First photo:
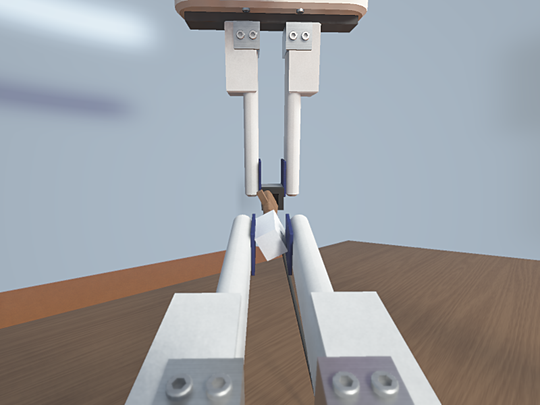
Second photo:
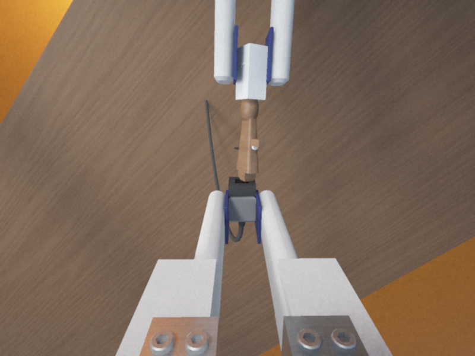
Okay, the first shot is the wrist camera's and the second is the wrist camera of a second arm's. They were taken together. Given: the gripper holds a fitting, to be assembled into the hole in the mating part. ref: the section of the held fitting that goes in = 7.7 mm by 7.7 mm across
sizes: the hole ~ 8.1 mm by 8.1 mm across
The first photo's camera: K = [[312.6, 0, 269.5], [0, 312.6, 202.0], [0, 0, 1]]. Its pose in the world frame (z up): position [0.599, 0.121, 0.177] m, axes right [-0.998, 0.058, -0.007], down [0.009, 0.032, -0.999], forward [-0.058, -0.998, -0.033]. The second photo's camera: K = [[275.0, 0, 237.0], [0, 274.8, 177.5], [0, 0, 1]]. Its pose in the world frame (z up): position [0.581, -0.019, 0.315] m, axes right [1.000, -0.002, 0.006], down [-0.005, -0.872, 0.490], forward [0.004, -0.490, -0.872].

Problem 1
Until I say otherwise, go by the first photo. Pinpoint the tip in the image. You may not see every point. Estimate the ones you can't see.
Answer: [268, 198]

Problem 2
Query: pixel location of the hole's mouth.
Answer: [272, 199]

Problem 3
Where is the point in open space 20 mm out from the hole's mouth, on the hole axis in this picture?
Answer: [274, 205]

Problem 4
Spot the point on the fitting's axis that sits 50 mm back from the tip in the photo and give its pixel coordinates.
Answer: [270, 226]

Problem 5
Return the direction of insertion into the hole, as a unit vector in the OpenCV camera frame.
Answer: [-0.06, -0.20, 0.98]

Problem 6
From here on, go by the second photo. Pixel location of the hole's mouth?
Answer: [241, 181]

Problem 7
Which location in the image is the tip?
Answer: [246, 180]

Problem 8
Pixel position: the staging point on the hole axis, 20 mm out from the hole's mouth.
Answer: [241, 148]

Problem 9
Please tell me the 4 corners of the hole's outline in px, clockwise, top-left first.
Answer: [235, 178], [248, 178], [249, 183], [235, 183]

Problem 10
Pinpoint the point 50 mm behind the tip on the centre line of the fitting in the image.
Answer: [250, 92]

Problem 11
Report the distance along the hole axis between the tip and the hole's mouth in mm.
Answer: 0.6 mm

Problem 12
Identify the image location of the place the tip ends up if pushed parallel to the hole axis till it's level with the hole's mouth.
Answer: [246, 181]

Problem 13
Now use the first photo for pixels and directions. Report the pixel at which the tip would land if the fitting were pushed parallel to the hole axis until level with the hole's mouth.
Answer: [268, 198]

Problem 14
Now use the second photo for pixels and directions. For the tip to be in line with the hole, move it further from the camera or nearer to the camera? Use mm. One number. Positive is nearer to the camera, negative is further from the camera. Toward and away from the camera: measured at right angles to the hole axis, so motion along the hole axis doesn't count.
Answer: -0.6

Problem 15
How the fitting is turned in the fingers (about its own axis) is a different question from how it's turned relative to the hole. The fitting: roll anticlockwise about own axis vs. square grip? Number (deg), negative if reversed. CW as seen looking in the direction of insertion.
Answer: +28

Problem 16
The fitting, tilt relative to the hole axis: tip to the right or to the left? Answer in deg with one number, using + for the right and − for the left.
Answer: -2

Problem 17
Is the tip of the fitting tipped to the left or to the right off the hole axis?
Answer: Left

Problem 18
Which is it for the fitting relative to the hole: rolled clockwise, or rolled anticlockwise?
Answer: Anticlockwise

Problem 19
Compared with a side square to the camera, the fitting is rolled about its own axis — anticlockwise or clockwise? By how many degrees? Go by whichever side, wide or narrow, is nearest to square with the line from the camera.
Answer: Hard to tell from this view: probably between 0 degrees and 36 degrees anticlockwise. I'd look again from closer, or from another side.

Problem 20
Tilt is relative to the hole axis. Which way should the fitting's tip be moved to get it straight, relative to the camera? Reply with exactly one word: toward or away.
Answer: away

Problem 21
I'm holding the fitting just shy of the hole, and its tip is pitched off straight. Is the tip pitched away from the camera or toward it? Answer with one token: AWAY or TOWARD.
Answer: TOWARD

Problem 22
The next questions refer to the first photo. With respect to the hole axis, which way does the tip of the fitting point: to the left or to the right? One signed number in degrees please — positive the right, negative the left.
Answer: +2
